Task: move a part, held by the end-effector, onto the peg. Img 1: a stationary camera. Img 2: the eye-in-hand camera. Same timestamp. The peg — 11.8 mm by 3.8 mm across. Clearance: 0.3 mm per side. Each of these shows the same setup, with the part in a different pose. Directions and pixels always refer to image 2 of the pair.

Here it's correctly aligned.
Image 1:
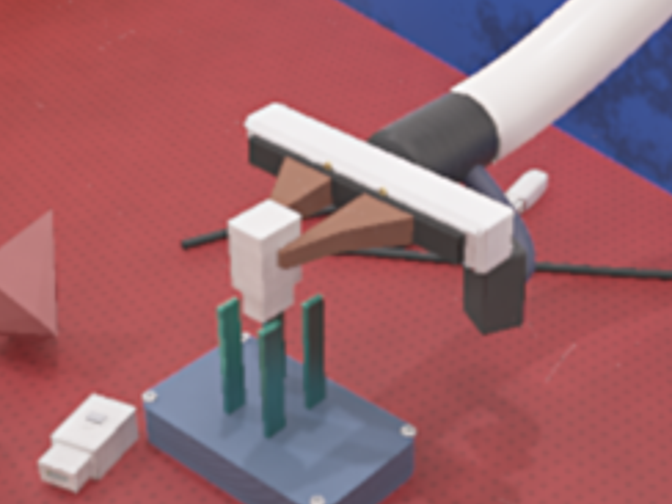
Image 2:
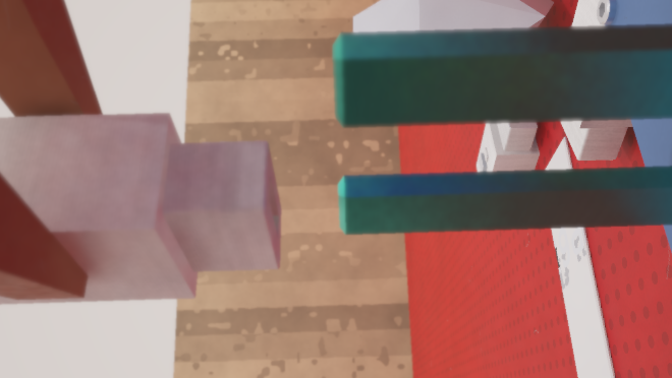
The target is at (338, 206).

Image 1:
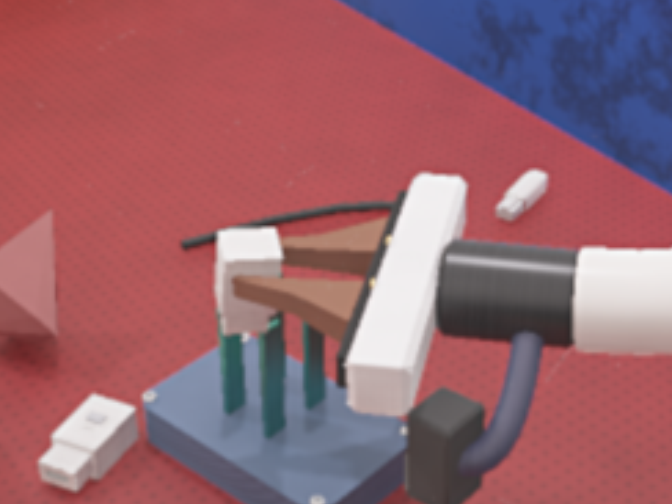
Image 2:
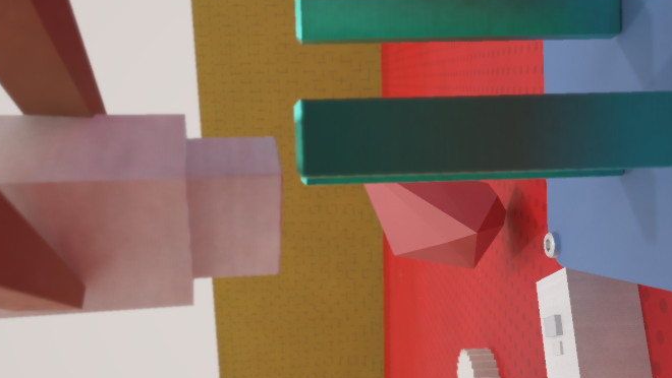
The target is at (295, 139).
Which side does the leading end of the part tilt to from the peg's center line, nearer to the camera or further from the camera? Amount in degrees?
further, 9.2°
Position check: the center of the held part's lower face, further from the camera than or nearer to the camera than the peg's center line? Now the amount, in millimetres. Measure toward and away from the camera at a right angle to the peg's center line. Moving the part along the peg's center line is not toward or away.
further, 5.5 mm
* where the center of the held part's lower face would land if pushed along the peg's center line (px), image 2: (299, 205)

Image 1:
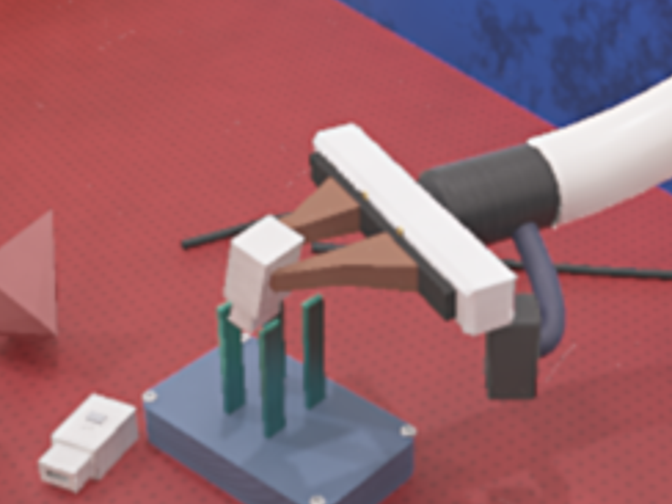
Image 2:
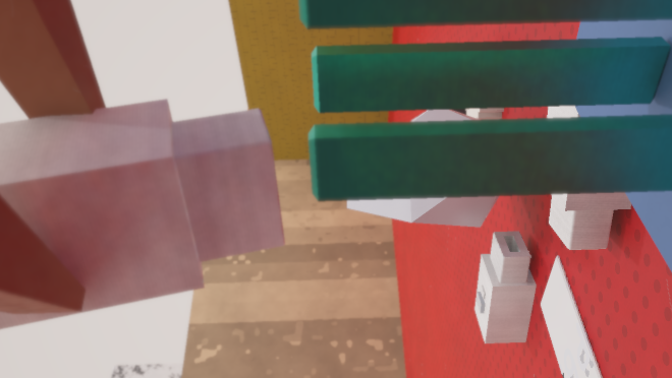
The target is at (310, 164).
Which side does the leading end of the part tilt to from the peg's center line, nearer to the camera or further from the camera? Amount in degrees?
further, 10.7°
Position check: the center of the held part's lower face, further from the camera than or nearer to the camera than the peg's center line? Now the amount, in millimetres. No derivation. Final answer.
further, 6.2 mm
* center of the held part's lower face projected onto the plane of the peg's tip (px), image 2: (312, 176)
